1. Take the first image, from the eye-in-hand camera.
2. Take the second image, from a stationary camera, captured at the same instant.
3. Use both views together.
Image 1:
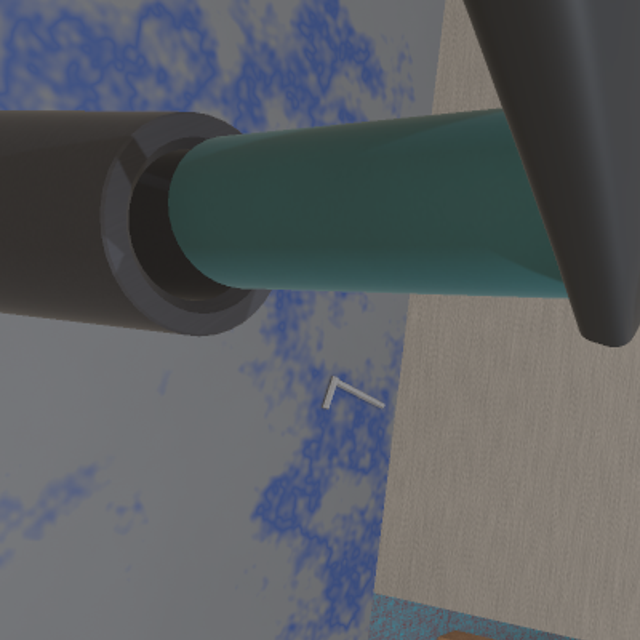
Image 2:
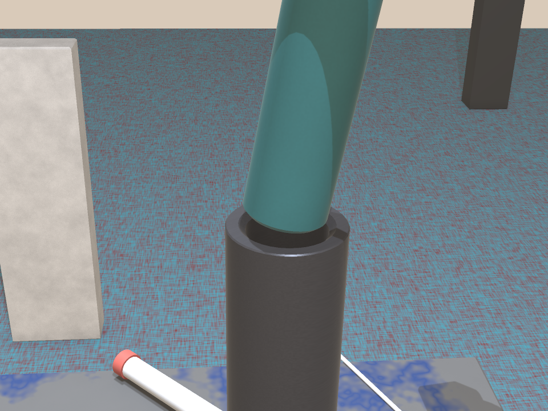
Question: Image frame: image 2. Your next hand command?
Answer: Swing the held cylinder's tail end 10° to the left, pivoting on its tip. Shift the held cylinder 0.1 cm to the right and 0.3 cm away from the viewer. Then guide it straight in.
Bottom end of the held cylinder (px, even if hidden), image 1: (235, 213)
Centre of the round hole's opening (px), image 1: (205, 226)
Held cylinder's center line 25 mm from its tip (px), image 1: (338, 210)
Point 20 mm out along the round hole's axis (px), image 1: (300, 233)
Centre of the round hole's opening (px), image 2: (287, 223)
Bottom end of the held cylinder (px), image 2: (284, 214)
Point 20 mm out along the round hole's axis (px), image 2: (289, 161)
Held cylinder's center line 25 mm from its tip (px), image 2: (301, 135)
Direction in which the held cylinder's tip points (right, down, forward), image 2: [-0.19, 0.87, 0.45]
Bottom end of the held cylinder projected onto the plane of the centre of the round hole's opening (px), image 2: (283, 228)
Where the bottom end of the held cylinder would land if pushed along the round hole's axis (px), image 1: (214, 212)
